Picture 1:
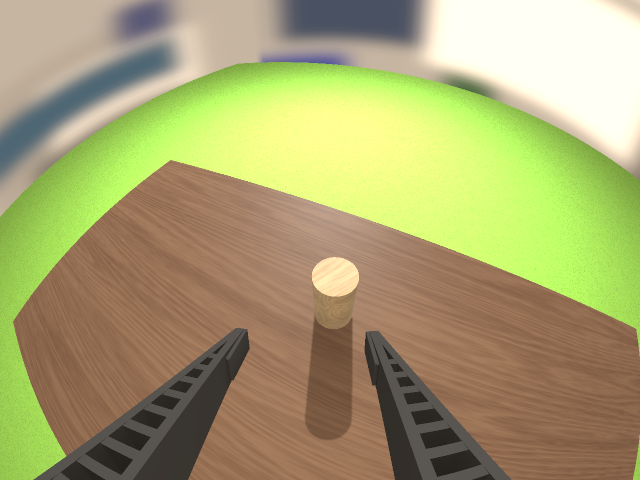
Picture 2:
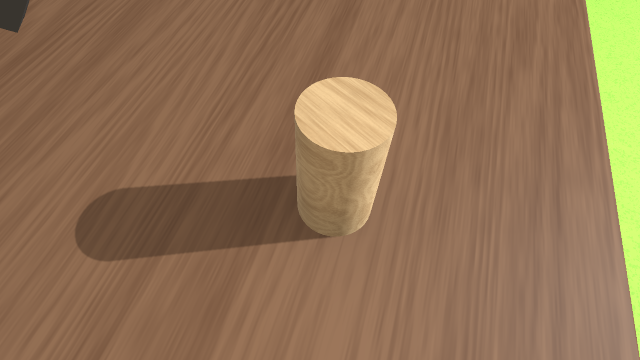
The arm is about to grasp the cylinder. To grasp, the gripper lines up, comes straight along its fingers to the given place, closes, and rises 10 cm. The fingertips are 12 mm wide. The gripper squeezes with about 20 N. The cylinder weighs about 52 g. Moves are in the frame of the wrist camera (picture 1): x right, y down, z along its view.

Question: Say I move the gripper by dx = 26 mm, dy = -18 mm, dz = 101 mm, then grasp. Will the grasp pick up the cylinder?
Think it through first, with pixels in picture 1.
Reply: Open fingertips: (308, 277) and (375, 277)
Their height above the table: 65 mm
Way in: clear.
The fingers overlap it by 15 mm from their tips.
Width at the pads: 40 mm
Once gripped, the pads press on it head-on.
Weight: about 52 g
Center of mass: (334, 296)
The pads can hold that.
Answer: Yes

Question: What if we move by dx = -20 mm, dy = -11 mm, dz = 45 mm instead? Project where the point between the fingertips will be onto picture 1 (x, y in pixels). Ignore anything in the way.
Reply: (278, 298)

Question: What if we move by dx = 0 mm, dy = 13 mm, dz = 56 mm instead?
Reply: (310, 328)

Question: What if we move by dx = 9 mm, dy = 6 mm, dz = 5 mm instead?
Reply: (324, 348)

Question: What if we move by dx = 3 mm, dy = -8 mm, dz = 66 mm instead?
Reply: (315, 297)
